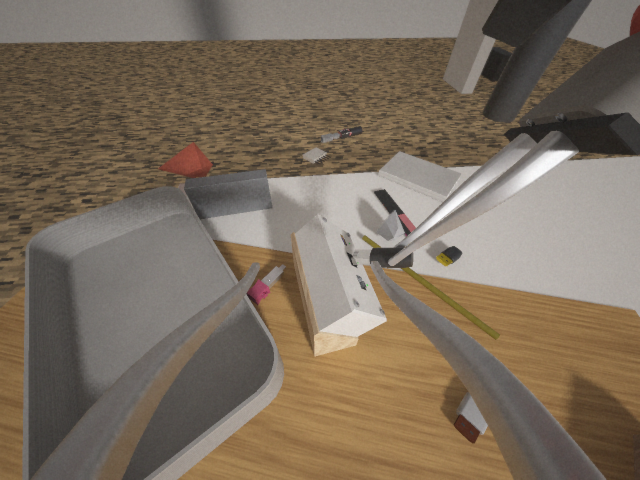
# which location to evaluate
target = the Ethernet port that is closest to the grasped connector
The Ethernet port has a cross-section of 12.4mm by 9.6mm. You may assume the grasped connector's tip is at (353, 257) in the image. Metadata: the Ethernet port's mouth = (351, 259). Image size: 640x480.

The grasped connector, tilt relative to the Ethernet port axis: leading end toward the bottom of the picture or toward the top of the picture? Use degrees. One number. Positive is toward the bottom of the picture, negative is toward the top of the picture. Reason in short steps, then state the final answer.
Leading end at (353, 257)
30 mm back along its center line: (391, 257)
If it were straight, that would be at (384, 235)
The difference has a component of 22.2 px toward the bottom of the picture
At about 1.34 px/mm, that's 22.2 / 1.34 = 16.6 mm
Its tail end leans asin(16.6 / 30) = 34° that way, so its leading end points toward the top of the picture
=> -34
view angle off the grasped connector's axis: 70 degrees
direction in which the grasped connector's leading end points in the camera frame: [-0.89, 0.02, 0.46]
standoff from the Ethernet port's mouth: 4.4 mm
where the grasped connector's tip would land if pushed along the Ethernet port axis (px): (349, 260)
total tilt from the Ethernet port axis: 34 degrees
